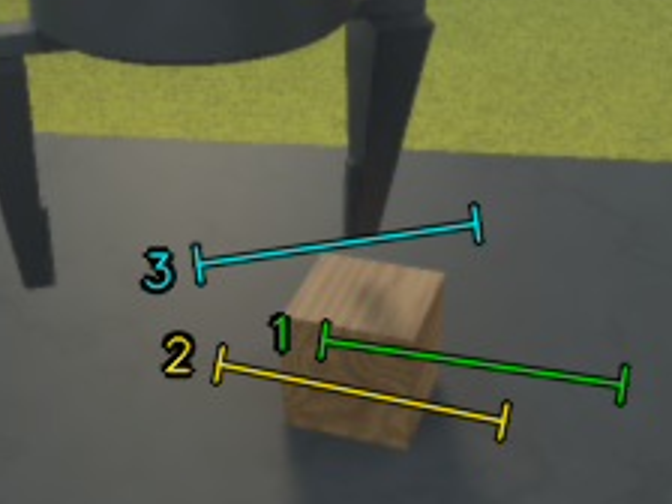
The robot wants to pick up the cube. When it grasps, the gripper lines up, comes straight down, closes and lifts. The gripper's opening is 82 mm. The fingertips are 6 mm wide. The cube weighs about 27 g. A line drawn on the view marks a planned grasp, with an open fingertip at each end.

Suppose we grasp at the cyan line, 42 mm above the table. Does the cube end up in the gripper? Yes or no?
No
